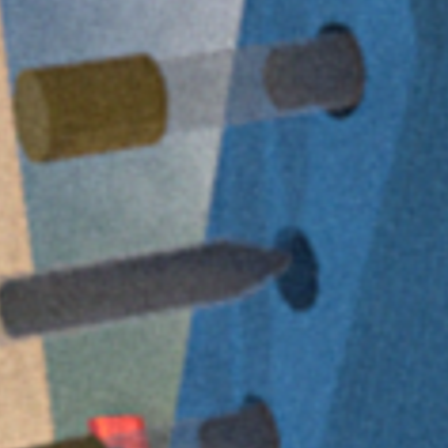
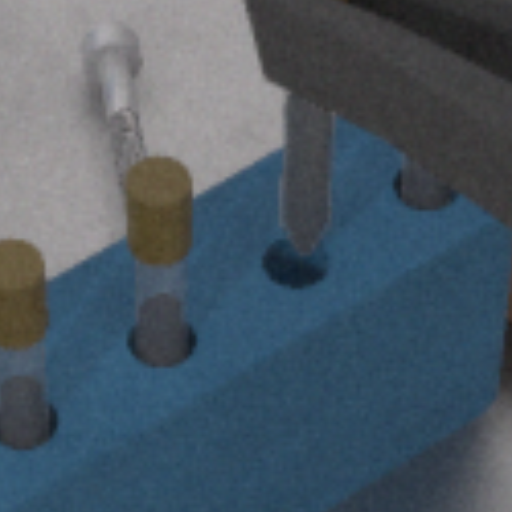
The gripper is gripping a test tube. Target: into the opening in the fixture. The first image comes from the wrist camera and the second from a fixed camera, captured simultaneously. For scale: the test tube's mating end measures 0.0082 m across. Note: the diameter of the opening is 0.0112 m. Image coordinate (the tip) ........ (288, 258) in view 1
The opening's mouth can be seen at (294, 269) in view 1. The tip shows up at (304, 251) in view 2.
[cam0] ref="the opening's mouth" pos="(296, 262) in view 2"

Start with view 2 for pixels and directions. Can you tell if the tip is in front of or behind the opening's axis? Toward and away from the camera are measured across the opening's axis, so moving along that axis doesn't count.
behind
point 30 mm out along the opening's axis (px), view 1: (73, 311)
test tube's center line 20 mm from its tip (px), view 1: (142, 285)
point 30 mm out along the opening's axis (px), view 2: (300, 133)
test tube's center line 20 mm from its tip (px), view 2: (307, 166)
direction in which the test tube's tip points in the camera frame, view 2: [0.01, 0.53, 0.85]
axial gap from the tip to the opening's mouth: 1.1 mm
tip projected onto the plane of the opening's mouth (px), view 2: (304, 256)
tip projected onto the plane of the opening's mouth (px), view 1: (296, 256)
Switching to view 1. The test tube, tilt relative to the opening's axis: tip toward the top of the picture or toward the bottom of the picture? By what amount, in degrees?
0°
